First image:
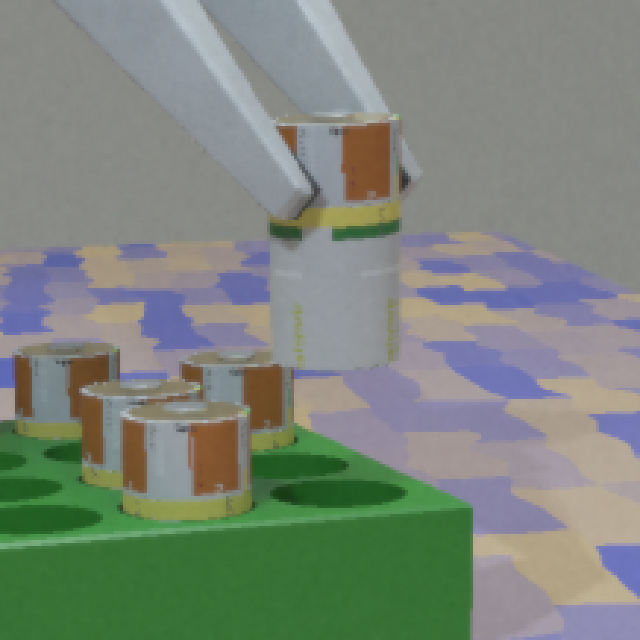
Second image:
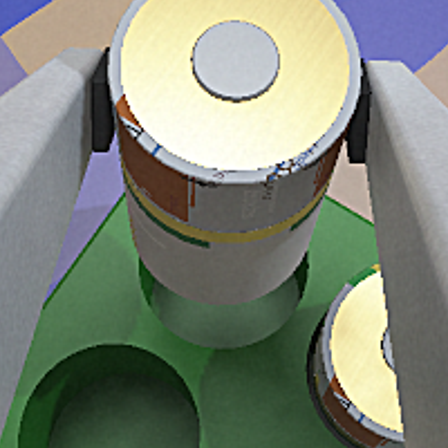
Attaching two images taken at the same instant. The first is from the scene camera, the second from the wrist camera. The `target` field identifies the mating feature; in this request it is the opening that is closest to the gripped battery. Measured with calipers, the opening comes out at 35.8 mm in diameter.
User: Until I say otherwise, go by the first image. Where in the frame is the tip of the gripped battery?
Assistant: [335, 358]
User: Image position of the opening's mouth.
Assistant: [338, 493]
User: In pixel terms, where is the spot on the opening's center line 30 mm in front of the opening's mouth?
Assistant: [337, 379]
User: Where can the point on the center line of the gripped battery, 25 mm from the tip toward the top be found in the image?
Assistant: [334, 262]
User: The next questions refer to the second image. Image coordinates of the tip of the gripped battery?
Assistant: [221, 215]
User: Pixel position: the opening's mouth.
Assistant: [223, 262]
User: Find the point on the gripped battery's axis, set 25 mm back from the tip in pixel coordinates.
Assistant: [226, 164]
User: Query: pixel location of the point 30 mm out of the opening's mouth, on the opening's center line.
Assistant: [221, 220]
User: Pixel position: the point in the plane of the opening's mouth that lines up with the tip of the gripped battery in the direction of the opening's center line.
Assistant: [223, 265]
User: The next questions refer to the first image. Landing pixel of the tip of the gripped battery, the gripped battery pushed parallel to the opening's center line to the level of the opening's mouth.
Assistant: [336, 493]
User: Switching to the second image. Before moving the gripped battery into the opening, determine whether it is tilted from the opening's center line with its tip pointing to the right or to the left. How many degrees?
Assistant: left, 2°
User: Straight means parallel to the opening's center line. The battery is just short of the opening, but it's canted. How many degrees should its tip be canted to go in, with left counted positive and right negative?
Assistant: -2°
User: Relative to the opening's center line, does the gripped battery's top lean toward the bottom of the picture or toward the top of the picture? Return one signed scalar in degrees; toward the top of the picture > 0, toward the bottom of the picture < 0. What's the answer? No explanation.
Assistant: 1
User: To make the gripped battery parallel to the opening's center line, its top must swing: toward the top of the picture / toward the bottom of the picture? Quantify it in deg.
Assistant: down, 1°
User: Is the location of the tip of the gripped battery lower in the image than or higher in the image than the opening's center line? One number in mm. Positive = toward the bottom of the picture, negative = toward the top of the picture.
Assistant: 0.6
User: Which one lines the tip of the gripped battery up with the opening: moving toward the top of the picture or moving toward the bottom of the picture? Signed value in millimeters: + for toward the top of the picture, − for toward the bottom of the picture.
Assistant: 0.6
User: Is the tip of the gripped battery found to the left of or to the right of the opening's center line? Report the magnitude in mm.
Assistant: right, 0.1 mm
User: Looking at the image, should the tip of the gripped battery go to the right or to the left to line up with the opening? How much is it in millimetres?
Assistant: left, 0.1 mm
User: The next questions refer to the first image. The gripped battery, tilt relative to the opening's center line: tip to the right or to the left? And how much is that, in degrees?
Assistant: 0°
